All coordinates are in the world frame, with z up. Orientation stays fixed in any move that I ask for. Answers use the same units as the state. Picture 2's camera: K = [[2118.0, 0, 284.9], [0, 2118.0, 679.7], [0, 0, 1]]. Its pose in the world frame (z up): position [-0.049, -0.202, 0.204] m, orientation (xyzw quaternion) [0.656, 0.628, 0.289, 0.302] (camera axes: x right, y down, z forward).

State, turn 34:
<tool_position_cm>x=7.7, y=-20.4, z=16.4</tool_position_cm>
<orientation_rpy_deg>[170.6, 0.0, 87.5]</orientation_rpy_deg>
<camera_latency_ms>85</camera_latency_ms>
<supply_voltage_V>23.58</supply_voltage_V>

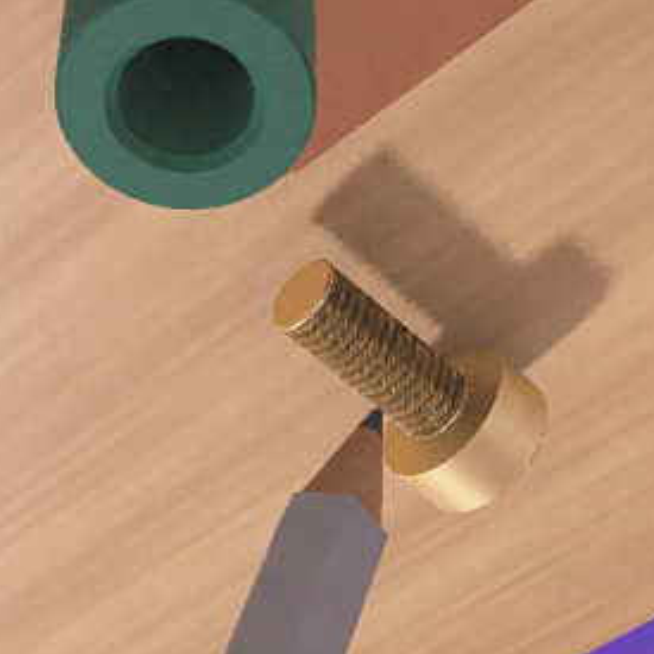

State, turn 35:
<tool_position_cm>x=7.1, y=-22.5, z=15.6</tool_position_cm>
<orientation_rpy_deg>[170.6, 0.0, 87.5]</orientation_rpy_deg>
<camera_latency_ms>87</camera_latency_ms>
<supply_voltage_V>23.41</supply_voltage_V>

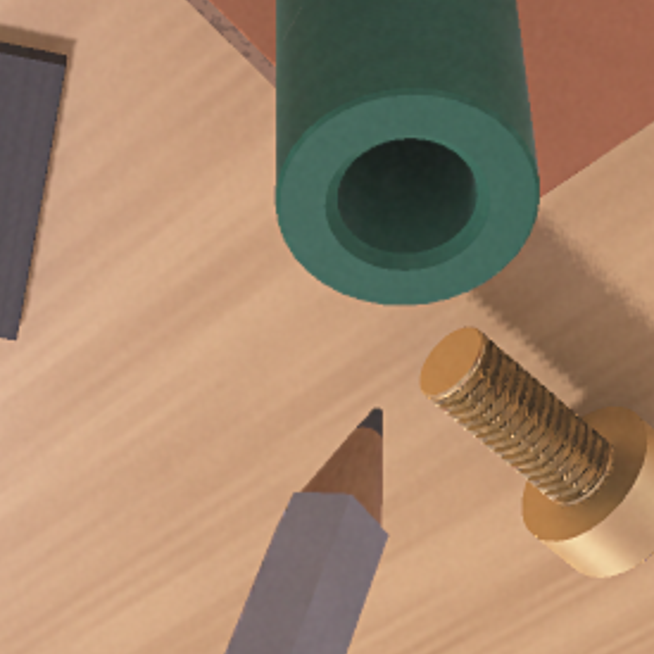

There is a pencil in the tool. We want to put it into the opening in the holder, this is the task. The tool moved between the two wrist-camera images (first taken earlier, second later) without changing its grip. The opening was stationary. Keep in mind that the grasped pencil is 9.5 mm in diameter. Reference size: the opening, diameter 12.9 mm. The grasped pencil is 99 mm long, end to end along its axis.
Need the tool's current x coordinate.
7.1 cm

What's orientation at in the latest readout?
[170.6, 0.0, 87.5]

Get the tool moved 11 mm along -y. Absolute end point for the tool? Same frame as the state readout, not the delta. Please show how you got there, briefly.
Now at x=7.1, y=-22.5, z=15.6
Move by x=0.0, y=-1.1, z=0.0
x: 7.1 + 0.0 = 7.1
y: -22.5 - 1.1 = -23.6
z: 15.6 + 0.0 = 15.6
Final answer: x=7.1, y=-23.6, z=15.6

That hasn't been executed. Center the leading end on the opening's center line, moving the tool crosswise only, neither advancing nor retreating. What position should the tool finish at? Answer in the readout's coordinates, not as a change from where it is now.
x=7.0, y=-22.1, z=15.6
